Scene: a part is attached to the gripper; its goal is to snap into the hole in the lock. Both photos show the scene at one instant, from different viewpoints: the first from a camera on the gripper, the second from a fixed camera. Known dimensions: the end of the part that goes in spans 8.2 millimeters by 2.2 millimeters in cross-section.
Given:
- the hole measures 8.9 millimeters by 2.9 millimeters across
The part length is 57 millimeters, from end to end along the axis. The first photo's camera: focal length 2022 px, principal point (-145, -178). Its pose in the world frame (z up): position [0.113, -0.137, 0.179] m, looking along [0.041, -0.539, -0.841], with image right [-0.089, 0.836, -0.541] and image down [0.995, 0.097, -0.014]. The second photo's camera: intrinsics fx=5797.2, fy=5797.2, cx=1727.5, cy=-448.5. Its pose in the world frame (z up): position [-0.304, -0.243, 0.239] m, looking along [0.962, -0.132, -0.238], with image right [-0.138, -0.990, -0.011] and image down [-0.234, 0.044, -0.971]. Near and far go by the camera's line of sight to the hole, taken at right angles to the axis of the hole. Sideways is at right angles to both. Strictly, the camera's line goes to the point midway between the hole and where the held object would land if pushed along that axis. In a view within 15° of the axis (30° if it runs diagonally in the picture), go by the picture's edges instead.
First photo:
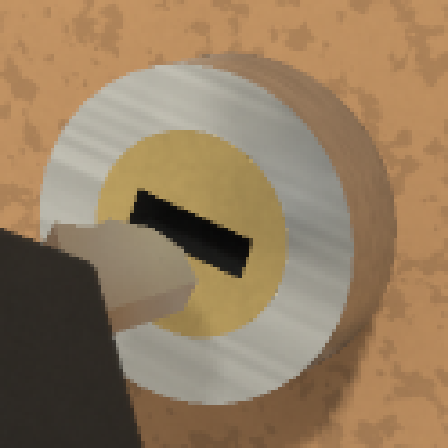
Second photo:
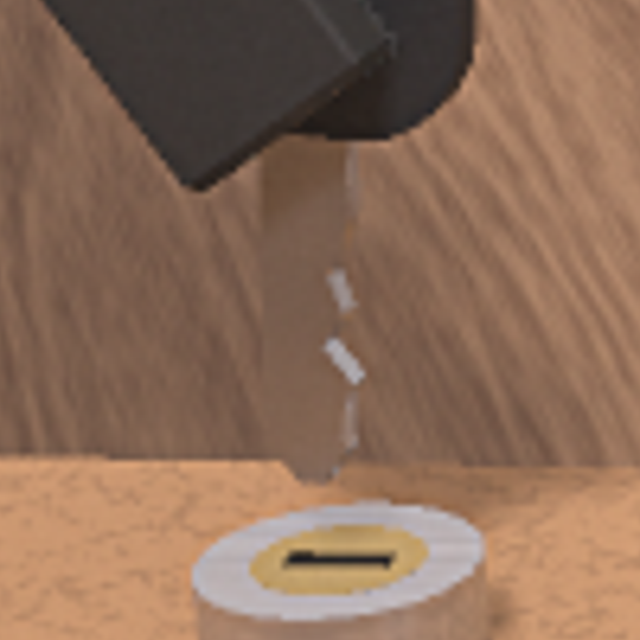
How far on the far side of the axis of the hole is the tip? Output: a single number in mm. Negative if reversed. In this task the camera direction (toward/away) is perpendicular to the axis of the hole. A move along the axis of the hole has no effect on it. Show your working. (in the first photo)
The first photo: tip at (160, 252), hole at (189, 233)
The second photo: tip at (318, 477), hole at (339, 560)
Let g be the gap along the axis, d the offset away from the first photo's camera, and s the offset downward in the first photo
s ≈ 0.5 mm
In the first photo it looks 2.2 mm out along the axis: 0.43 g + 0.9 d = 2.2
In the second photo it looks 6.7 mm out along the axis: 0.92 g + 0.16 d + 0.35 s = 6.7
Solving: g = 7.3 mm, d = -1.0 mm
Answer: -1.0

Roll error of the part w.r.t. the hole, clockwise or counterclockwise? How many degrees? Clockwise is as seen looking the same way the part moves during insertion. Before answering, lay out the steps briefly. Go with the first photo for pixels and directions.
Across its tip, its midline runs from (146, 242) to (175, 263)
Matched to the hole, that would run from (144, 245) to (177, 260)
So it's rolled about 9° clockwise
Answer: Clockwise, 9°

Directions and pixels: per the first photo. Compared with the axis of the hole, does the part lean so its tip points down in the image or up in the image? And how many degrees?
Down, 3°
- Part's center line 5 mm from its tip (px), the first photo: (124, 263)
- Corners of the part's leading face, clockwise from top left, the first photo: (153, 228), (183, 249), (168, 277), (139, 256)
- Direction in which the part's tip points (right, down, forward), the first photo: [0.58, 0.04, 0.81]
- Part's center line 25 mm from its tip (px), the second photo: (311, 186)
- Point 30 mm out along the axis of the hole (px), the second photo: (313, 210)
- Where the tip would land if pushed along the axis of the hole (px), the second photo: (324, 561)
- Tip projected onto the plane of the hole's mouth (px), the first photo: (205, 235)
